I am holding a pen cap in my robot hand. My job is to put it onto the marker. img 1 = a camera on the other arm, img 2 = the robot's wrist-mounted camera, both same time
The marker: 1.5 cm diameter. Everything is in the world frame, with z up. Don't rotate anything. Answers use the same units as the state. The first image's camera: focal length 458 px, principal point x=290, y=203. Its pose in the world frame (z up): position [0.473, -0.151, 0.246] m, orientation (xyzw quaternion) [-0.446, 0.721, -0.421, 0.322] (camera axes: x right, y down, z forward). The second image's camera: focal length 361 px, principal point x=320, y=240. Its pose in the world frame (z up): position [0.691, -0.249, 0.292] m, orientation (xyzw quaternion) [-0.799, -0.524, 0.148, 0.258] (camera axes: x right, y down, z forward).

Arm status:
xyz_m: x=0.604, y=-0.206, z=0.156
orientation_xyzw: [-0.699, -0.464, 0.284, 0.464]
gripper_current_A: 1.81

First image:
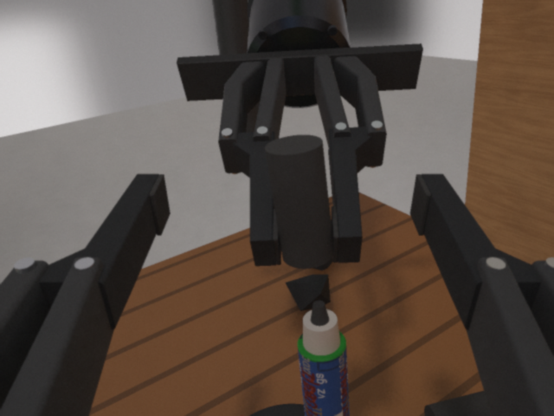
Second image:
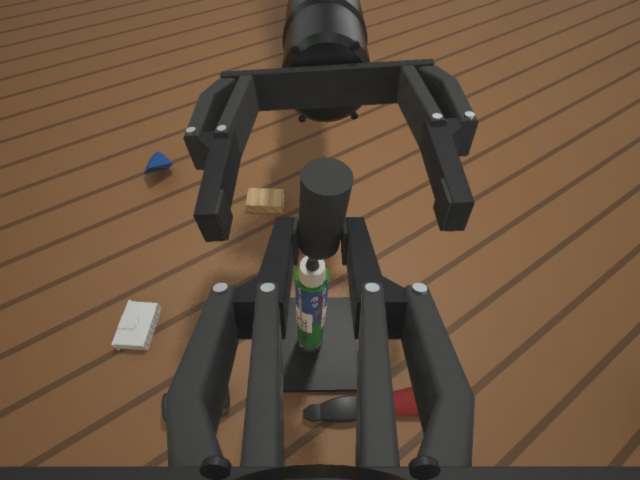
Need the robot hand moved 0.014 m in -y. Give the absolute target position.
x=0.604, y=-0.220, z=0.156

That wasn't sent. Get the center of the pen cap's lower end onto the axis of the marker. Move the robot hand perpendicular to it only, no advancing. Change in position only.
x=-0.005, y=-0.001, z=0.000
